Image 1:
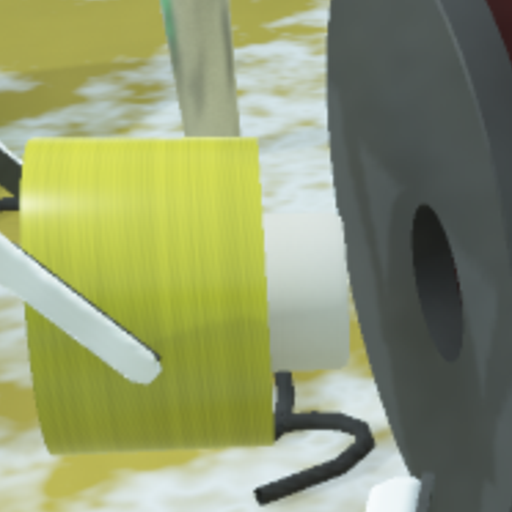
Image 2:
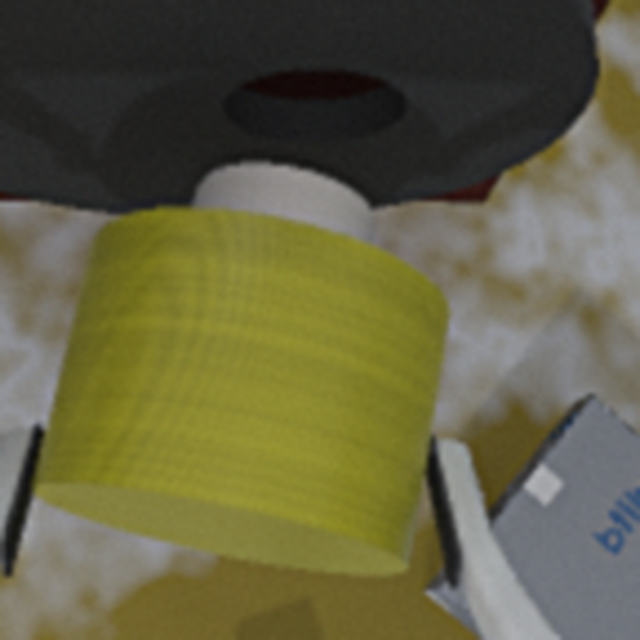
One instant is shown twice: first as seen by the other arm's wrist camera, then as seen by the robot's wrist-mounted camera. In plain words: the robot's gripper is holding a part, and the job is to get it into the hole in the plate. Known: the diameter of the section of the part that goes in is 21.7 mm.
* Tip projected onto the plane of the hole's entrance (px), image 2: (286, 108)
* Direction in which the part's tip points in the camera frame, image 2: [0.19, -0.96, 0.20]
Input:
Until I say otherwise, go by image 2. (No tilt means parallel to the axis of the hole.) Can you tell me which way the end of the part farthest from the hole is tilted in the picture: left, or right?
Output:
Left
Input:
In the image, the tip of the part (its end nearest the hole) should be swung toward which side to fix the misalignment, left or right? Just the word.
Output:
left
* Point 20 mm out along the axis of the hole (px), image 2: (317, 265)
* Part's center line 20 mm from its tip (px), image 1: (195, 295)
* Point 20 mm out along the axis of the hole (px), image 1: (296, 307)
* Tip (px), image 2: (287, 204)
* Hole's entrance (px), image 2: (315, 108)
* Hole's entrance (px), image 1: (436, 283)
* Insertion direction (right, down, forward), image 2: [0.00, -0.99, 0.13]
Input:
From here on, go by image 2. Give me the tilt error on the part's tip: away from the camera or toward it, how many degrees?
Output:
Away from the camera, 5°
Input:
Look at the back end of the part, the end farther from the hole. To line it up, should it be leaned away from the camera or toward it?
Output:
Away
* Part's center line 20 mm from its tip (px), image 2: (253, 363)
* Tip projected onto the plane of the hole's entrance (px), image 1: (429, 276)
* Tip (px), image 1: (343, 291)
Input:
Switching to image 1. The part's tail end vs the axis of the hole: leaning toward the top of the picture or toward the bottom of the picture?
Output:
Up
